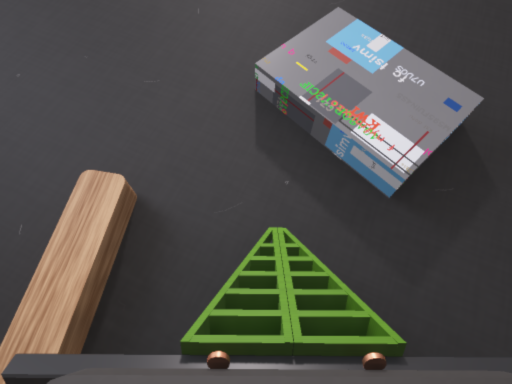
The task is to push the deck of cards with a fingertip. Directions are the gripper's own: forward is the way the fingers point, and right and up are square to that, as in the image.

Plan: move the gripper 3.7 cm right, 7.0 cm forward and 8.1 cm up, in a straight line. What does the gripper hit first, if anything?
Nothing

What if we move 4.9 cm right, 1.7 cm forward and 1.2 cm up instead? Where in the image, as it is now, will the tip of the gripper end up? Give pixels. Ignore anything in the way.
[387, 189]
